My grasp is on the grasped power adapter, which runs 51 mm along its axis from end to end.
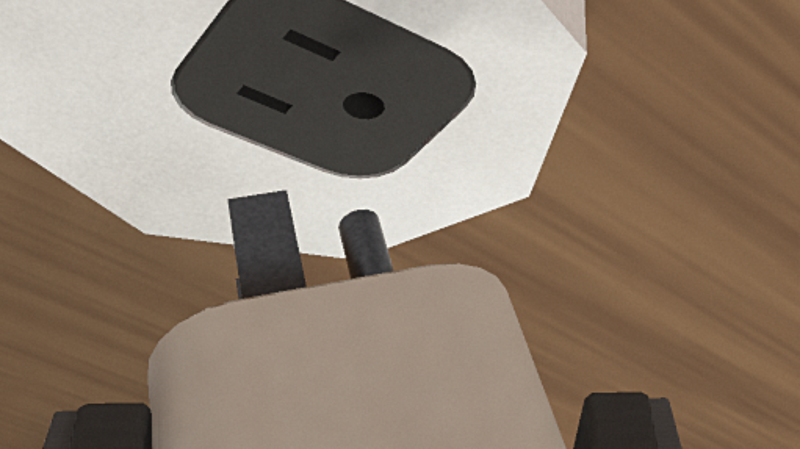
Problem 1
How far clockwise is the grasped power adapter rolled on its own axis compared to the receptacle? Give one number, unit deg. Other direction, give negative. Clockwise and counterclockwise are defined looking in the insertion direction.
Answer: -30

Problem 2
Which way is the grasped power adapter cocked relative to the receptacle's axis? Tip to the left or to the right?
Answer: left

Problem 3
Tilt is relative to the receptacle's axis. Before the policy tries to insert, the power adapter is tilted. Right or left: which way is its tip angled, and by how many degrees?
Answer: Left, 15 degrees

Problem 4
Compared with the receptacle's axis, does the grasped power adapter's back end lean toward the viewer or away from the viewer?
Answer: toward

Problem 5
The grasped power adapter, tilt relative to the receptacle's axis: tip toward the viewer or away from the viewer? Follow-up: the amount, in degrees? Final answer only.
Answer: away, 12°

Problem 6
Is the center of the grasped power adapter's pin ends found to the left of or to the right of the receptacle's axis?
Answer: right

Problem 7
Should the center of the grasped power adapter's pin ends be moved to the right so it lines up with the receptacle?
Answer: no

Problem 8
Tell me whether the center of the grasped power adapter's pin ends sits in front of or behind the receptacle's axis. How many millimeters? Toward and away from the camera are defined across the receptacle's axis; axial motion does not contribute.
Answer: in front, 1 mm
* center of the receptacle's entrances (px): x=323, y=88
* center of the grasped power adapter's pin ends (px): x=306, y=229
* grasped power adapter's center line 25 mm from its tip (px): x=346, y=412
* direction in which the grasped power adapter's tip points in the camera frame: [-0.31, -0.58, 0.75]
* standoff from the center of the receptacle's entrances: 22 mm
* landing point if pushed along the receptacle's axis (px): x=330, y=82
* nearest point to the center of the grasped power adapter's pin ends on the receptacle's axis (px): x=299, y=236
